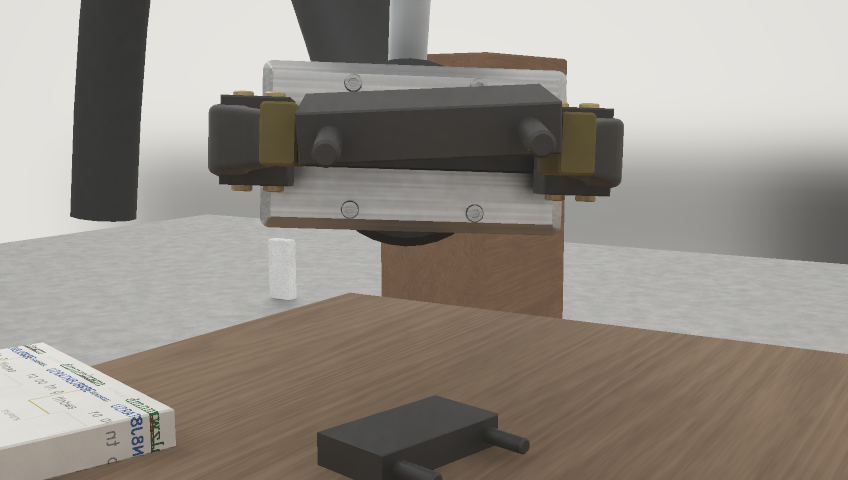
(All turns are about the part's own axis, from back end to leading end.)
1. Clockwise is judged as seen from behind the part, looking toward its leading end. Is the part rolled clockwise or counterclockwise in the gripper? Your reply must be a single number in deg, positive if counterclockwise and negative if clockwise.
-4
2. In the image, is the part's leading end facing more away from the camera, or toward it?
toward
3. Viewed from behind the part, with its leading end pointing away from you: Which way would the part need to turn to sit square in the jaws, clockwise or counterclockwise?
counterclockwise
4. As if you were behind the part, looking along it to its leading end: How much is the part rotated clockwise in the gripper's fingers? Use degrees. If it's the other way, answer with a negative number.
4
